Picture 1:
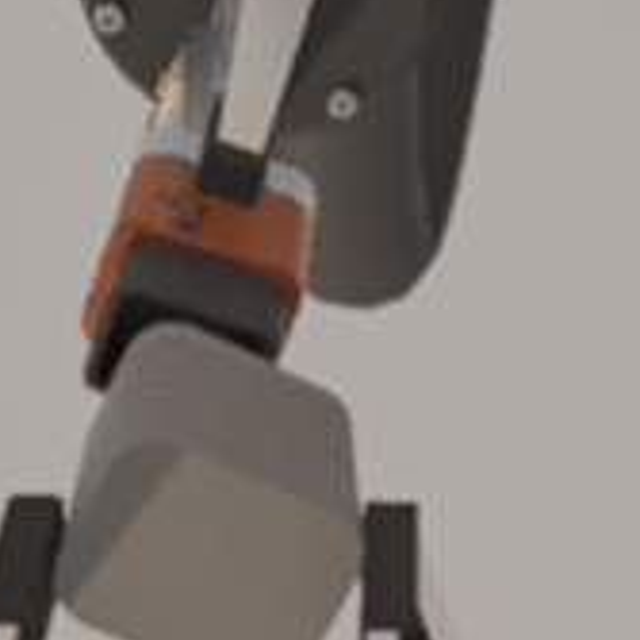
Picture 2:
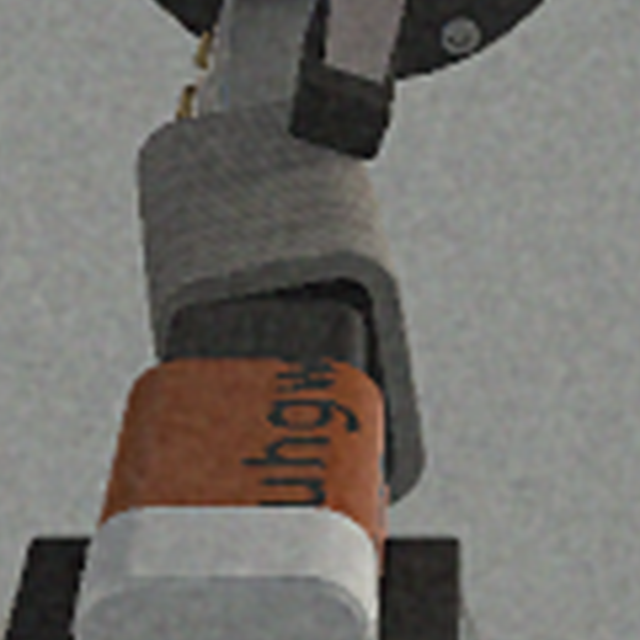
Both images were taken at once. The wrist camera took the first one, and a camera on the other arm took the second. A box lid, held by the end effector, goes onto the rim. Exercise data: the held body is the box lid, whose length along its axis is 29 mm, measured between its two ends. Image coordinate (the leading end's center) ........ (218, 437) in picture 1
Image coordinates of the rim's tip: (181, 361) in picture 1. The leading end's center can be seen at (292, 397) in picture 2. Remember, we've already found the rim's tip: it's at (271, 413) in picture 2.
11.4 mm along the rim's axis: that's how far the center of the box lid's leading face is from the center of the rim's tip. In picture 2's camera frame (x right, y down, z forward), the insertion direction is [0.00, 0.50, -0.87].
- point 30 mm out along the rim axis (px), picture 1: (148, 519)
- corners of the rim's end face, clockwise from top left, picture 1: (114, 277), (287, 335), (244, 441), (76, 386)
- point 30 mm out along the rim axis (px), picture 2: (296, 228)
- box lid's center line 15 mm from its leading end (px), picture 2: (276, 308)
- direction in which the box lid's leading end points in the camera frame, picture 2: [0.16, 0.48, -0.86]
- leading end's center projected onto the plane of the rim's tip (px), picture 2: (282, 474)
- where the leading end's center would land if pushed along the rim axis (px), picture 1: (227, 382)
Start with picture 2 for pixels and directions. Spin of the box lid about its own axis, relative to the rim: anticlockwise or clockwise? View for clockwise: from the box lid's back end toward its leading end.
clockwise
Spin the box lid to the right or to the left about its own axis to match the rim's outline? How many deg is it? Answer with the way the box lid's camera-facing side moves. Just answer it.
7° right
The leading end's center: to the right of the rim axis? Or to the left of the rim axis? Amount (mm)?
1.5 mm right
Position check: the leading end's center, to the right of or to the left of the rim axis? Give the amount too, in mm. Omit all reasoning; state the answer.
1.5 mm right
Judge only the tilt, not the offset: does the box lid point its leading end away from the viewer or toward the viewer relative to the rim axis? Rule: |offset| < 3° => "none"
none
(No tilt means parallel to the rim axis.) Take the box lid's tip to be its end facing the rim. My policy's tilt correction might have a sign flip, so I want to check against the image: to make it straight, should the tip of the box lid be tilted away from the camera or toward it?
The tip should be tilted away from the camera.
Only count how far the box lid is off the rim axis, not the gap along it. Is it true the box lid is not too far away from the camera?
No
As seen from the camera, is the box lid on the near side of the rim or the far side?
far
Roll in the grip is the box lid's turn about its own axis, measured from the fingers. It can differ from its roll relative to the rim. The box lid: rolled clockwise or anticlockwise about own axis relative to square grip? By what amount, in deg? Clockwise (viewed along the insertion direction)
27° clockwise
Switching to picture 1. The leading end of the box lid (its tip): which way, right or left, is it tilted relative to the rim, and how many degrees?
Left, 2°
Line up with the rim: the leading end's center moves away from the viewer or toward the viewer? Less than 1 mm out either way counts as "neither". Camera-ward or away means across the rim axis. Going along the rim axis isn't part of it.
toward
